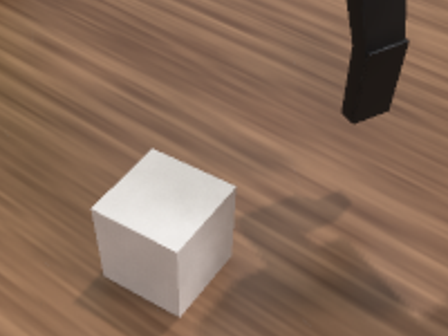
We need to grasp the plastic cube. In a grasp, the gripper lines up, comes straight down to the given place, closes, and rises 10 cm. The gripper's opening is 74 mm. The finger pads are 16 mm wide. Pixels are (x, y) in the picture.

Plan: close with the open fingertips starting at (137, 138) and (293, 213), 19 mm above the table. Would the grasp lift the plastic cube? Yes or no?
No
